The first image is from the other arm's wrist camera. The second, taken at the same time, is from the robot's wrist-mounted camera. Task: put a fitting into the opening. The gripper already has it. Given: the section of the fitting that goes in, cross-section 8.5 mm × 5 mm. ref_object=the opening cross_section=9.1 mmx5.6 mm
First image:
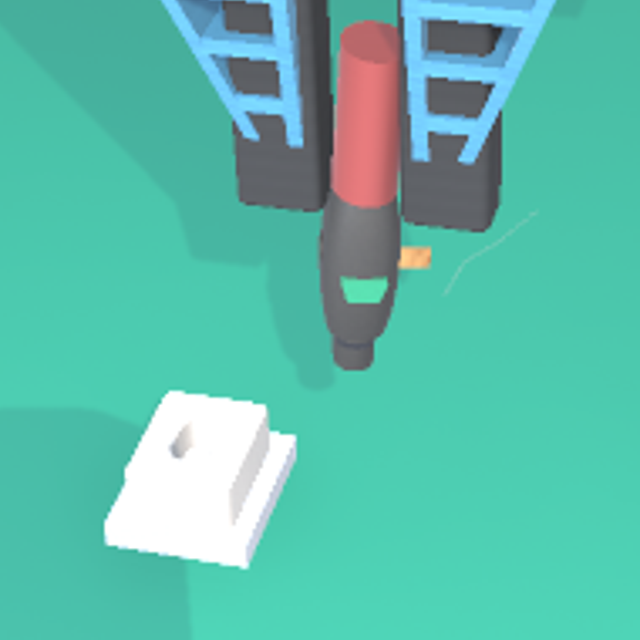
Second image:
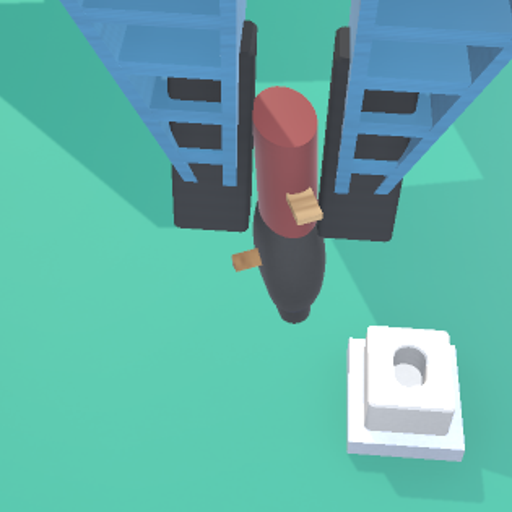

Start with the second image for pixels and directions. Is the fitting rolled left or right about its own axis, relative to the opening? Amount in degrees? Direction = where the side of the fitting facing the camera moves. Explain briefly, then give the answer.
Across its tip, its midline runs from x=276, y=307 to x=305, y=299
Matched to the opening, that would run from x=276, y=303 to x=305, y=303
So it's rolled about 21° right
Answer: right, 21°

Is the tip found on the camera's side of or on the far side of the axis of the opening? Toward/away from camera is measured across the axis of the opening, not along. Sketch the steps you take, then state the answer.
The second image: tip at x=291, y=303, opening at x=410, y=366
The first image: tip at x=351, y=353, opening at x=196, y=438
Let g be the gap along the axis, d the offset away from the second image's camera, and s the offset to the right in the second image
s ≈ -21.2 mm
In the second image it looks 5.3 mm out along the axis: 0.64 g + 0.77 d + 0.07 s = 5.3
In the first image it looks 8.3 mm out along the axis: 0.77 g - 0.55 d + 0.32 s = 8.3
Solving: g = 16.2 mm, d = -4.7 mm
Answer: camera's side

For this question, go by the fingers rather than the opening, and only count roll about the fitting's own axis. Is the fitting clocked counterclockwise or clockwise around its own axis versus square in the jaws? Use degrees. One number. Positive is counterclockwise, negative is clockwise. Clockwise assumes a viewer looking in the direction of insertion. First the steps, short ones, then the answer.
Across its tip, its midline runs from x=276, y=307 to x=305, y=299
Square in the fingers, that would run from x=276, y=303 to x=305, y=303
So it's rolled about 21° counterclockwise
Answer: 21

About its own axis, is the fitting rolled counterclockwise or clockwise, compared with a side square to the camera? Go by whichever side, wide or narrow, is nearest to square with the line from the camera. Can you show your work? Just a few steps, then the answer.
Across its tip, its midline runs from x=276, y=307 to x=305, y=299
Square to the camera, that would run from x=276, y=304 to x=305, y=302
So it's rolled about 17° counterclockwise
Answer: counterclockwise

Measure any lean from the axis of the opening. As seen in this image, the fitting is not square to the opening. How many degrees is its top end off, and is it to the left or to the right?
3 degrees, to the left

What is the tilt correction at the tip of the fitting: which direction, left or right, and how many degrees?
Left, 3°

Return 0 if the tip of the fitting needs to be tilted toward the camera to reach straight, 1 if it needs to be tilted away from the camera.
0

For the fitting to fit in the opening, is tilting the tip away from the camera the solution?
No

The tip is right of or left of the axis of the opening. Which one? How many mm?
left, 21.2 mm
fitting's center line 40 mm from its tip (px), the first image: x=374, y=53
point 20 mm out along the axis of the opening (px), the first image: x=182, y=316
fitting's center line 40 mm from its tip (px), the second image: x=284, y=123
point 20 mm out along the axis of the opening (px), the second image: x=428, y=288
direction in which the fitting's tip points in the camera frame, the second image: [0.06, 0.59, 0.81]
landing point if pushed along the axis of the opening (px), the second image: x=285, y=365
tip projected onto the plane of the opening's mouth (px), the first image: x=356, y=452

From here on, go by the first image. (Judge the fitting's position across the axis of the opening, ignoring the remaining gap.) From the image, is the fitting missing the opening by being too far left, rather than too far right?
No

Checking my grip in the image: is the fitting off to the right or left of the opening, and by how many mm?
Right, 20.9 mm

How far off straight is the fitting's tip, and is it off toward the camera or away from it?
5°, toward the camera

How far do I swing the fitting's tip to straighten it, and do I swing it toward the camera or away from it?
5°, away from the camera

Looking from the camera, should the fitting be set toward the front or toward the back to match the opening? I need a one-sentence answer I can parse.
It should be set toward the back.
